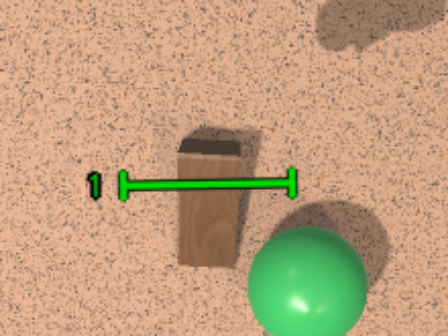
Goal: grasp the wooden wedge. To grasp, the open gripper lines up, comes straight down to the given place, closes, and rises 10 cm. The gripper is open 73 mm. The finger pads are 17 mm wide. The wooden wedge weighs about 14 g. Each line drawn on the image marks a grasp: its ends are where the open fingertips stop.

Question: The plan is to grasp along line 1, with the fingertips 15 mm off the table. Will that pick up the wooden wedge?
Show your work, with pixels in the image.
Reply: Open fingertips: (123, 185) and (292, 182)
Way in: clear.
The fingers overlap it by 9 mm from their tips.
Width at the pads: 26 mm
Once gripped, the pads press on it head-on.
Weight: about 14 g
Center of mass: (209, 193), 7 mm horizontally from the middle of where it's gripped
The pads can hold that.
Answer: Yes
